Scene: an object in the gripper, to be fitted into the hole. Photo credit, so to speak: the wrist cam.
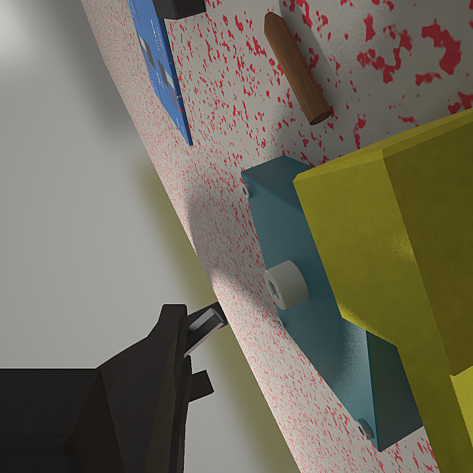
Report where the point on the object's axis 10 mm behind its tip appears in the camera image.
[193, 336]
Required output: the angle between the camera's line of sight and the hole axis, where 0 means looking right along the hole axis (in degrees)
77 degrees
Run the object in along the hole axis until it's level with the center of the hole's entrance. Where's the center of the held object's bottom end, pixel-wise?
[274, 288]
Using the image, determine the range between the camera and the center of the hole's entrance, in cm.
11.8 cm
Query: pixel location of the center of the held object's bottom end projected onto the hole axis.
[218, 316]
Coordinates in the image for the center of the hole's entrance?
[273, 290]
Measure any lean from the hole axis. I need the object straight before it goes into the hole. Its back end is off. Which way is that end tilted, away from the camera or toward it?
Away from the camera.
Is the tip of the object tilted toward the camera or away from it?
toward
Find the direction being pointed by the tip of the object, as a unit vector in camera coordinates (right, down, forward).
[0.76, -0.65, 0.01]
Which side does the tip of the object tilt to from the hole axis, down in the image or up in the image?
Up
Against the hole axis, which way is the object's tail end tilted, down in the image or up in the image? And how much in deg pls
Down, 15 degrees
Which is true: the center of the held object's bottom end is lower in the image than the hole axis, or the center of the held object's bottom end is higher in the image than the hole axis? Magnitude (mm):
Higher, 0.5 mm
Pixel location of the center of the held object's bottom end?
[218, 315]
